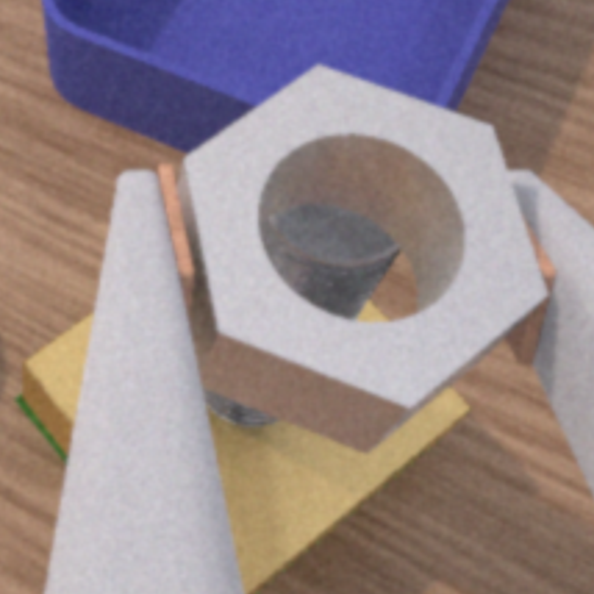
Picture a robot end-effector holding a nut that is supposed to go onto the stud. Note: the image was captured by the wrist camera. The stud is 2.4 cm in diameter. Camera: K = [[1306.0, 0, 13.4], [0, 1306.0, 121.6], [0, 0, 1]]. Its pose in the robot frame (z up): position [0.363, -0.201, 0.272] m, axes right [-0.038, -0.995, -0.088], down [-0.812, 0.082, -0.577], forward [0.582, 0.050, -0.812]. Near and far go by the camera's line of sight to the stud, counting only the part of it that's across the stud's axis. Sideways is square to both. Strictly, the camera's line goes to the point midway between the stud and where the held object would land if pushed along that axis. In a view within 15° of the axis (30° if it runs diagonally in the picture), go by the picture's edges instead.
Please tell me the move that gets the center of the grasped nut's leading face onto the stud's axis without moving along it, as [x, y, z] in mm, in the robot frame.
[17.3, -6.4, 1.6]

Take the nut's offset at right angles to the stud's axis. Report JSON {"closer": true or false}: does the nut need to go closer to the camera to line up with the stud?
{"closer": false}

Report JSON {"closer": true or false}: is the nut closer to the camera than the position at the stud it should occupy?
{"closer": true}

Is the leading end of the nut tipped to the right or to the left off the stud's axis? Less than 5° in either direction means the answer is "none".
none

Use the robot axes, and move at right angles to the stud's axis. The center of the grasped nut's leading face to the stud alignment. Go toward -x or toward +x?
+x

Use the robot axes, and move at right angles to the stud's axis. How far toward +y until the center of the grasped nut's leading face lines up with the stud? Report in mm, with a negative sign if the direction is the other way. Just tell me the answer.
-6.4

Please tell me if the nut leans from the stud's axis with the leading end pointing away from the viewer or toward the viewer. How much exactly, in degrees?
0°

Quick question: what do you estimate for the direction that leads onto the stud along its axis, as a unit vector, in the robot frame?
[0.12, 0.08, -0.99]
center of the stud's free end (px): (340, 188)
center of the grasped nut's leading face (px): (325, 288)
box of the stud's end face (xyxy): [264, 121, 416, 258]
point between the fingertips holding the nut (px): (319, 208)
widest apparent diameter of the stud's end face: 157 px
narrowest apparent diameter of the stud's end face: 132 px
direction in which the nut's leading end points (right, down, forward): [0.00, 0.48, 0.88]
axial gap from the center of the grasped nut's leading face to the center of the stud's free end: 6.4 mm
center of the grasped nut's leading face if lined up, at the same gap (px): (350, 168)
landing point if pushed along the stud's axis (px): (315, 305)
